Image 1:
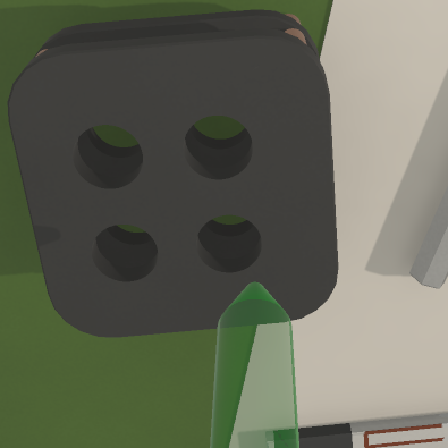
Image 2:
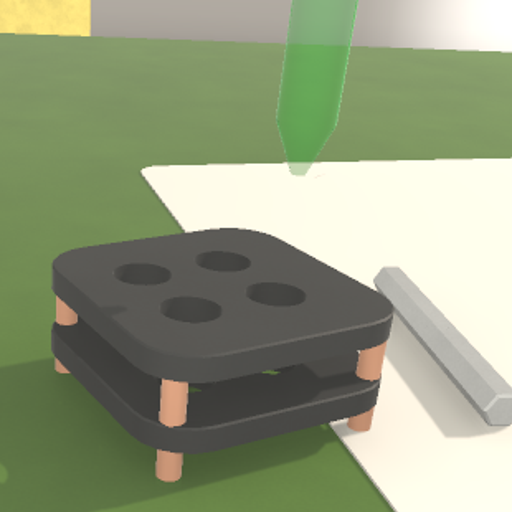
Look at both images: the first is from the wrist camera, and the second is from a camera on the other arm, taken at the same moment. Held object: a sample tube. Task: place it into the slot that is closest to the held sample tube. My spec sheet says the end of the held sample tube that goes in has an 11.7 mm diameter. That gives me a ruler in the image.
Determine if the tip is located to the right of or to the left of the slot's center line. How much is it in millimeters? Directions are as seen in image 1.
4.5 mm right
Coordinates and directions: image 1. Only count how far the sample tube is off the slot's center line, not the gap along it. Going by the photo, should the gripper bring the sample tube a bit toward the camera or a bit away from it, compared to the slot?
A bit away from the camera, 4.3 mm.
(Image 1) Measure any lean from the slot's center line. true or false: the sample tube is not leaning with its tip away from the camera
true
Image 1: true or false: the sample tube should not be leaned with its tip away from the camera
false
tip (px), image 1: [254, 289]
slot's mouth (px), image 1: [229, 244]
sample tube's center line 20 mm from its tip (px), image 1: [254, 370]
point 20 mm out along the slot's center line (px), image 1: [228, 299]
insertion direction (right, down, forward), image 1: [-0.06, -0.43, 0.90]
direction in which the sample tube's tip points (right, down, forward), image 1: [-0.03, -0.50, 0.87]
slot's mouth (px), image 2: [275, 294]
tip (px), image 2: [297, 173]
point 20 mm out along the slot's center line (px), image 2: [287, 199]
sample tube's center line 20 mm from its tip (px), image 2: [313, 71]
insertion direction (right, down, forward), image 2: [-0.03, 0.87, 0.49]
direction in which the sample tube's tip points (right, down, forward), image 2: [-0.03, 0.83, 0.55]
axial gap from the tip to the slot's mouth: 23.6 mm
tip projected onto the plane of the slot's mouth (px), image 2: [283, 283]
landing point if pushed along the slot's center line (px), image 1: [252, 224]
